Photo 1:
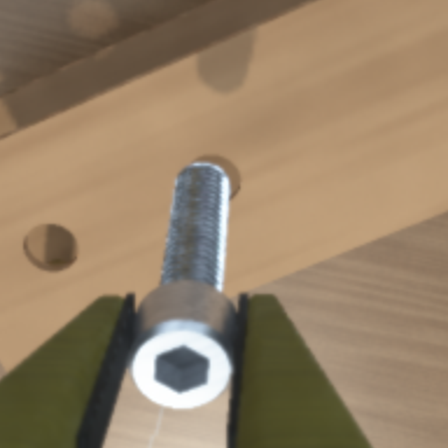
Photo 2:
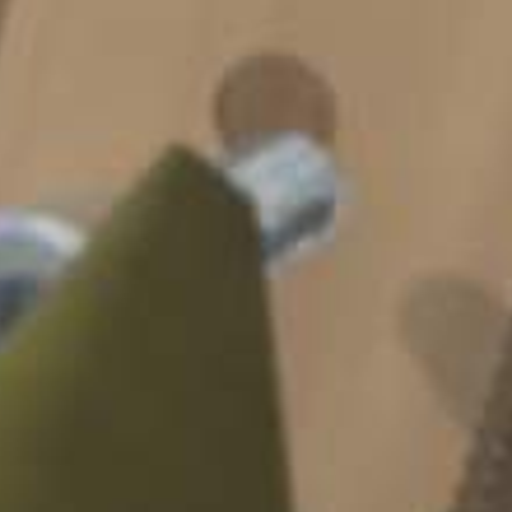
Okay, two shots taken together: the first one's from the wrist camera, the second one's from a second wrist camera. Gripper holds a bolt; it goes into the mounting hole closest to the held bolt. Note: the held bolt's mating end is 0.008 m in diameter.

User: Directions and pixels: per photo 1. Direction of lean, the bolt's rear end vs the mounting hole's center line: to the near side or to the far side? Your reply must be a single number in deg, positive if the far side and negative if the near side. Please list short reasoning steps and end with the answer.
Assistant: Tip at (202, 184)
30 mm back along its center line: (185, 332)
If it were straight, that would be at (169, 320)
The difference has a component of 9.6 px to the far side
At about 7.21 px/mm, that's 9.6 / 7.21 = 1.3 mm
Its rear end leans asin(1.3 / 30) = 2° that way, so its tip points to the near side
Answer: 2
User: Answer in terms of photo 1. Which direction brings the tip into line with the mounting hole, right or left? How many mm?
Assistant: 1.3 mm right
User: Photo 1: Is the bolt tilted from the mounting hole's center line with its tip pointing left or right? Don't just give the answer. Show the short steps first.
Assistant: Tip at (202, 184)
30 mm back along its center line: (185, 332)
If it were straight, that would be at (169, 320)
The difference has a component of 18.9 px right
At about 8.52 px/mm, that's 18.9 / 8.52 = 2.2 mm
Its rear end leans asin(2.2 / 30) = 4° that way, so its tip points left
Answer: left
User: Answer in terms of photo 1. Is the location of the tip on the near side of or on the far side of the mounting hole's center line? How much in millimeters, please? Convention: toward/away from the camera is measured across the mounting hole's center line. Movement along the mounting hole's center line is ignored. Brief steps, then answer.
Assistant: Photo 1: tip at (202, 184), mounting hole at (212, 180)
Photo 2: tip at (288, 191), mounting hole at (275, 115)
Let g be the gap along the axis, d the offset away from photo 1's camera, and s the offset to the right in photo 1
s ≈ -1.3 mm
In photo 1 it looks 0.8 mm out along the axis: 0.52 g + 0.85 d + 0.01 s = 0.8
In photo 2 it looks 4.6 mm across the axis (down is positive): -1.0 d + 0.04 s = 4.6
Solving: g = 9.2 mm, d = -4.7 mm
Answer: 4.7 mm to the near side
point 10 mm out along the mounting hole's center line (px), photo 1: (204, 216)
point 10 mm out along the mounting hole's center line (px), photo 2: (228, 142)
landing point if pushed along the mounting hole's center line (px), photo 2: (328, 163)
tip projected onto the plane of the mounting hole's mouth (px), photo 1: (210, 151)
